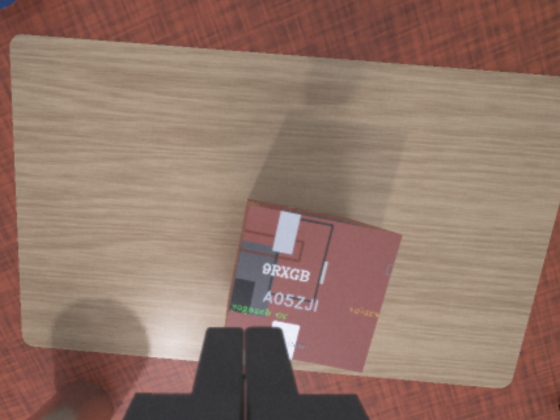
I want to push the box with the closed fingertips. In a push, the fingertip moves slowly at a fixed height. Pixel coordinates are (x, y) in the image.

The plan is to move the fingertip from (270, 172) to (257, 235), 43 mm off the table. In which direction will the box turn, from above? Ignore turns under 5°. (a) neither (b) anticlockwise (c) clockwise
b
